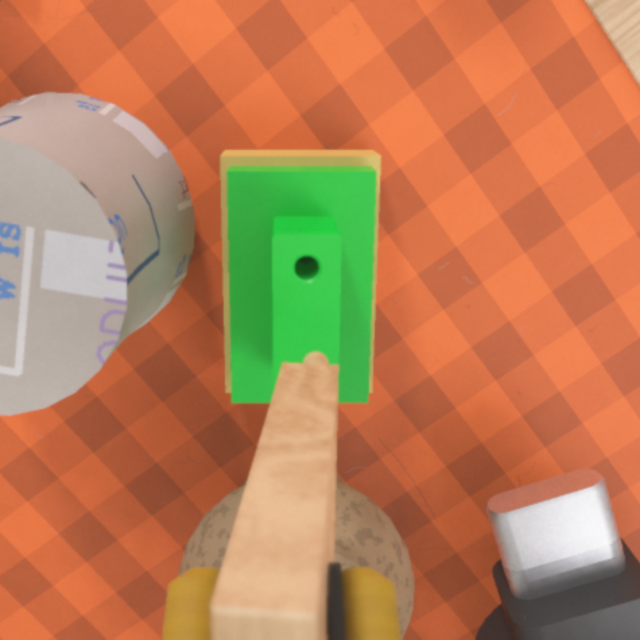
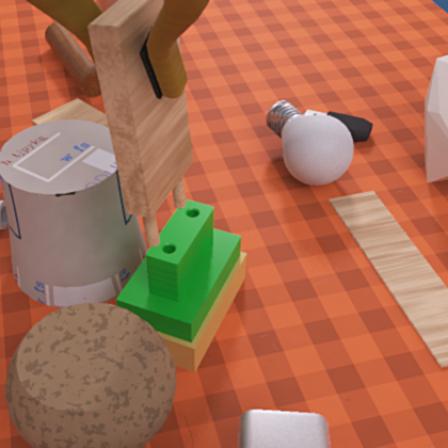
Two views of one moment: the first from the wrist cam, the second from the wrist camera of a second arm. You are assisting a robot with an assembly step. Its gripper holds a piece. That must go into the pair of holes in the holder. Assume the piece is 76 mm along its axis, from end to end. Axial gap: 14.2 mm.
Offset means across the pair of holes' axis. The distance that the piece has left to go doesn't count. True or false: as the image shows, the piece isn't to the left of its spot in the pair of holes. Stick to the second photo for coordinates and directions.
False

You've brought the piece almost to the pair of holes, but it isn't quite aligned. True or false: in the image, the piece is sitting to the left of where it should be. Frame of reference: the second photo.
True

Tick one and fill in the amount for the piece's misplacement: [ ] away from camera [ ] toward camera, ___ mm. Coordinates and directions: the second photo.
Toward camera, 12.9 mm

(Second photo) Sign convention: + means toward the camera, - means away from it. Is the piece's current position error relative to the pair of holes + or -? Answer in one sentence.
The error is +.

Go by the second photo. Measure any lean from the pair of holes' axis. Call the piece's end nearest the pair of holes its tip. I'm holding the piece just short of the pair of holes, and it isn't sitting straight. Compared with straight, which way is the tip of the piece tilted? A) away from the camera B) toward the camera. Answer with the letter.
B

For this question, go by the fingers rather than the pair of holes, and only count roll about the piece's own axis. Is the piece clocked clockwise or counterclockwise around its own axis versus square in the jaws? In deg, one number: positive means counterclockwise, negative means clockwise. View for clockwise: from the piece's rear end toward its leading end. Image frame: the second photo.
0

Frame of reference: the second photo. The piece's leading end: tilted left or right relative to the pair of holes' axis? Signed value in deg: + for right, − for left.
+5
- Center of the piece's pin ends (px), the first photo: x=315, y=418
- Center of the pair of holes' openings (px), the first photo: x=306, y=323
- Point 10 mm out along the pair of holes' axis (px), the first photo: x=307, y=340
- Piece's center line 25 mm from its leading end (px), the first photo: x=305, y=486
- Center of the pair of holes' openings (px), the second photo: x=181, y=229
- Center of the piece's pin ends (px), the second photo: x=167, y=224
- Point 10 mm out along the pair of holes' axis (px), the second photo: x=180, y=209
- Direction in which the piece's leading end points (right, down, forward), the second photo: [0.11, 0.72, 0.69]
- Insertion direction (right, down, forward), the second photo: [0.02, 0.69, 0.73]
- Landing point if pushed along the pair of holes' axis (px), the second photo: x=168, y=253
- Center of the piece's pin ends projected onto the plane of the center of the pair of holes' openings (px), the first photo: x=312, y=388

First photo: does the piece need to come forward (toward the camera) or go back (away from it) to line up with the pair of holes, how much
forward, 13.8 mm

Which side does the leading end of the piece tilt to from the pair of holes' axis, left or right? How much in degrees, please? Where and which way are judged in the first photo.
6 degrees right
